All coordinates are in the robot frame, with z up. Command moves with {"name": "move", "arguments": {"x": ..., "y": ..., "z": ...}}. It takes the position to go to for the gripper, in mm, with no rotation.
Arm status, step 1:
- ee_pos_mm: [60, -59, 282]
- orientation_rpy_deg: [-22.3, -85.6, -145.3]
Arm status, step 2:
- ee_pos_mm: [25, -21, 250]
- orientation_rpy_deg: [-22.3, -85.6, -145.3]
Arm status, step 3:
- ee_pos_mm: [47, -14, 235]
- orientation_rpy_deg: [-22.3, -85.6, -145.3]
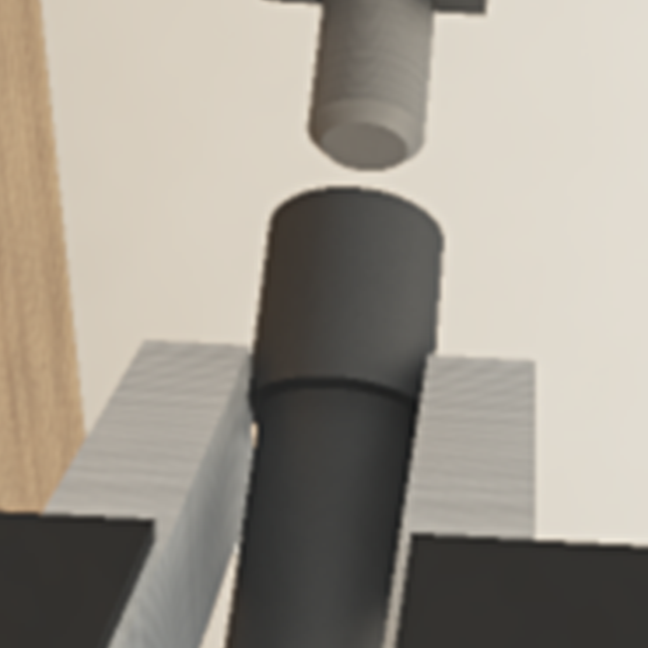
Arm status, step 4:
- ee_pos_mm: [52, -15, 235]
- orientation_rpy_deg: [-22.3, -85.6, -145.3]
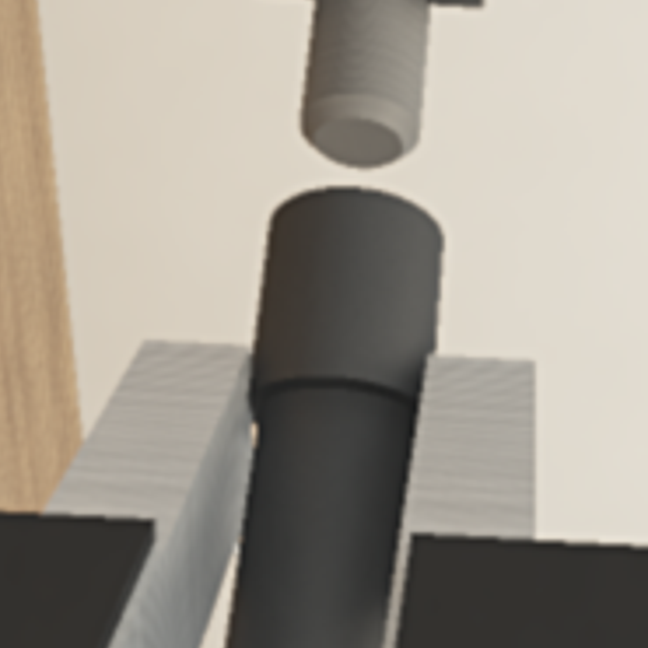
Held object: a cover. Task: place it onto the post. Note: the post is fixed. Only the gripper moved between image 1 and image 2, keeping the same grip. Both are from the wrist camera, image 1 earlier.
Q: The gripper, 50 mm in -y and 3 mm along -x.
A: {"name": "move", "arguments": {"x": 49, "y": -65, "z": 235}}
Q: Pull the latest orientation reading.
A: [-22.3, -85.6, -145.3]
